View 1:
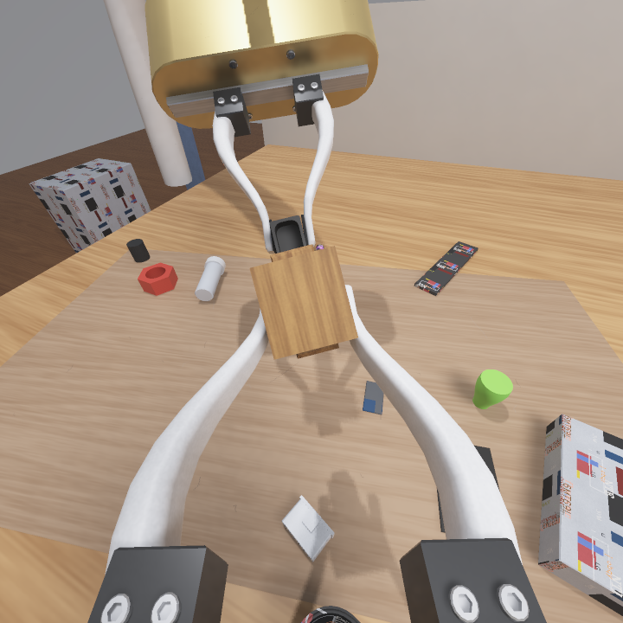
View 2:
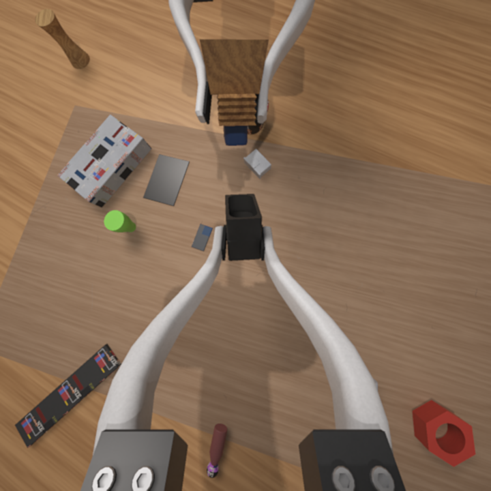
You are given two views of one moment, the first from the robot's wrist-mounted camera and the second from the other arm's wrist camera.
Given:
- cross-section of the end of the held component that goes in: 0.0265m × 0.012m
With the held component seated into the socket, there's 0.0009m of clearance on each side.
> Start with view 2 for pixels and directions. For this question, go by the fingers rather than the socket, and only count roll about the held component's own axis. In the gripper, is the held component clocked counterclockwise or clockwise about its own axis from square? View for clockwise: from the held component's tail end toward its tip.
counterclockwise
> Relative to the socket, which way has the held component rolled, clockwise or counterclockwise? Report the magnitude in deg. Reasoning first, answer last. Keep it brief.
Across its tip, its midline runs from (225, 142) to (244, 141)
Matched to the socket, that would run from (225, 142) to (245, 141)
So it's rolled about 1° counterclockwise
So: counterclockwise, 1 degree
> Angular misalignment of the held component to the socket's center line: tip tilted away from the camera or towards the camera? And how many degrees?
0 degrees
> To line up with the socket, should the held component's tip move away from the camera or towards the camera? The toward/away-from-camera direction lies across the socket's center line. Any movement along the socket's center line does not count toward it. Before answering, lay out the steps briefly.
Tip at (235, 141), socket at (241, 205)
Gap along the axis ≈ 25.5 mm
Pushed straight in, it lands at (236, 185)
Its miss has a component of 19.5 px away from the camera
Scale that way ≈ 0.63 px/mm
Offset = 19.5 / 0.63 = 31.0 mm
So: towards
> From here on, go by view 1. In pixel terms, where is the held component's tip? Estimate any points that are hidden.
(305, 301)
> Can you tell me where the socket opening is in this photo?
(291, 246)
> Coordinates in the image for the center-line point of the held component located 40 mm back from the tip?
(304, 303)
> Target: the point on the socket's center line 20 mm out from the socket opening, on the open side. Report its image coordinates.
(288, 239)
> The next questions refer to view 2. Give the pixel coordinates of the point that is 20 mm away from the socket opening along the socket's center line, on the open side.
(240, 165)
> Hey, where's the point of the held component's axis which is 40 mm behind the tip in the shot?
(232, 50)
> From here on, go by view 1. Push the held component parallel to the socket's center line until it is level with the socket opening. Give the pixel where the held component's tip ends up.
(305, 300)
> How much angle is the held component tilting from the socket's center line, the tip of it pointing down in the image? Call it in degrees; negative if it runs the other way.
0
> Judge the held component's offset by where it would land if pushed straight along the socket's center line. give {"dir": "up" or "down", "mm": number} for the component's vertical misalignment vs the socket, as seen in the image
{"dir": "down", "mm": 29.9}
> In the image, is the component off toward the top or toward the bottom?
Bottom
